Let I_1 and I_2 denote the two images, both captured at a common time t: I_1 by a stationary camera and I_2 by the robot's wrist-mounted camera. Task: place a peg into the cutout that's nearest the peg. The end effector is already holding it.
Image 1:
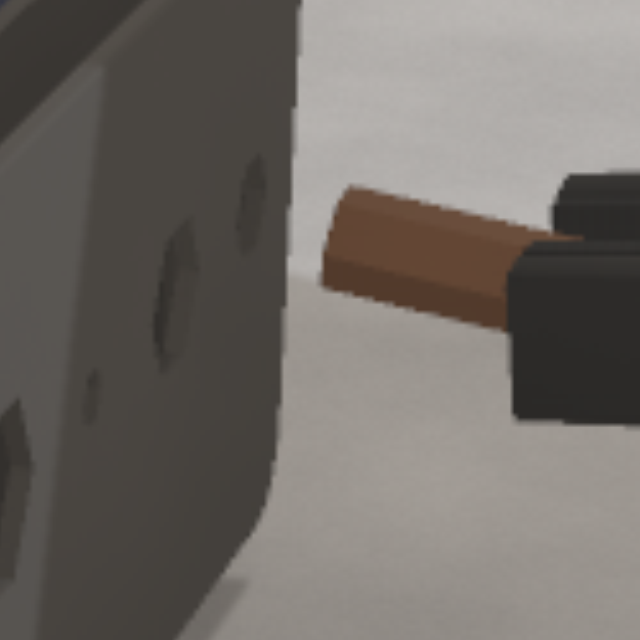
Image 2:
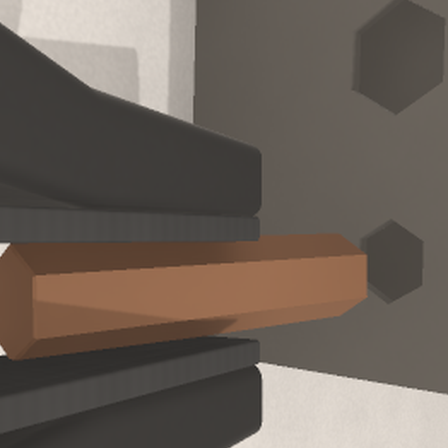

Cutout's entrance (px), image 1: (251,207)
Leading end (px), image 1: (333,235)
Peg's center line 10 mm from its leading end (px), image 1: (440,261)
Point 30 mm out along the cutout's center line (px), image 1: (578,243)
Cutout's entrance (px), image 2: (389,261)
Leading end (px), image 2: (340,274)
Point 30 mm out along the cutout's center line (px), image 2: (227,270)
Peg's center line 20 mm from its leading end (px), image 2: (207,286)
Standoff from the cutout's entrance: 7.5 mm
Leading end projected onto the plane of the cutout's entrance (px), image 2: (373,272)
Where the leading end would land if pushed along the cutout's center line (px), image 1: (254,227)

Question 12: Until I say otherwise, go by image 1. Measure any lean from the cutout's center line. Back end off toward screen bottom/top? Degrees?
Toward screen bottom, 7°

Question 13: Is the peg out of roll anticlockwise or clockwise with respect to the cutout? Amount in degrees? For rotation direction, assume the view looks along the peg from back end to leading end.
2 deg anticlockwise

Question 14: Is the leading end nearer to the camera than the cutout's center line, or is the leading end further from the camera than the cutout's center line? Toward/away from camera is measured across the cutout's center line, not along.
Further

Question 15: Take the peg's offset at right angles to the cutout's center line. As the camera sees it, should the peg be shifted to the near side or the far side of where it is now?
the near side

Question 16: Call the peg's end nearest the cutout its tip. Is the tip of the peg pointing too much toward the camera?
Yes

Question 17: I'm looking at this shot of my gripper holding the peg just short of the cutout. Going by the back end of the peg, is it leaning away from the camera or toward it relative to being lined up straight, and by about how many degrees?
Away from the camera, 4°

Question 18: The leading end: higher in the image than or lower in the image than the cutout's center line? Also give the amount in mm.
1.7 mm lower

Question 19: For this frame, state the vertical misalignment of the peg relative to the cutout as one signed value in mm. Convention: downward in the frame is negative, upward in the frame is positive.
-1.7 mm
